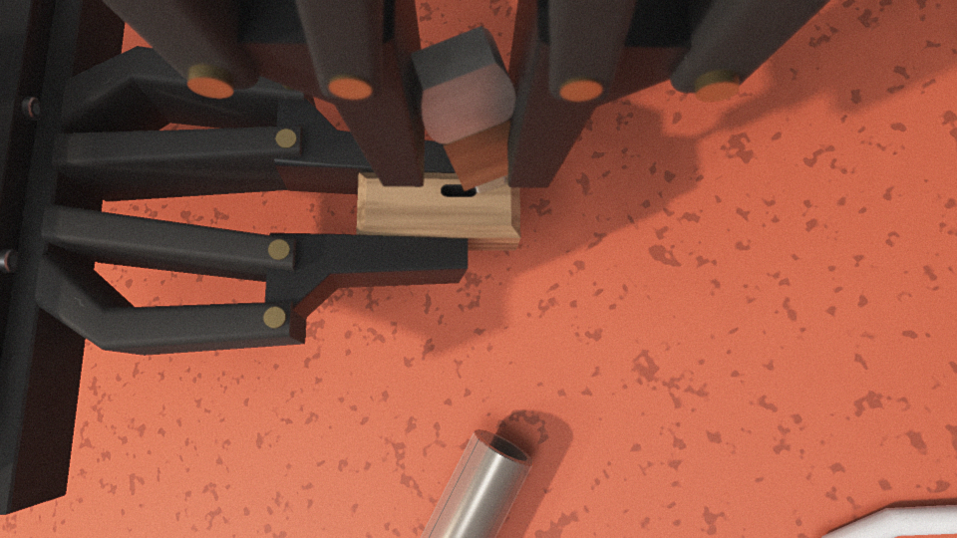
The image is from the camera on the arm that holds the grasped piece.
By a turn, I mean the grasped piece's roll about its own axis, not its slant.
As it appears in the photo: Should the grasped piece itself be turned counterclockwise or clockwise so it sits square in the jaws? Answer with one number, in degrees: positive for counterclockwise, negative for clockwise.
-20

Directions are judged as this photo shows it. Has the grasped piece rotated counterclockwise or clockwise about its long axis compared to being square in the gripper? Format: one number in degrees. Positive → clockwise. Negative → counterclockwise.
-20

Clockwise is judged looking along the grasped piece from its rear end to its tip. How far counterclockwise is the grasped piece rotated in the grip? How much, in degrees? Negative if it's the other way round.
20
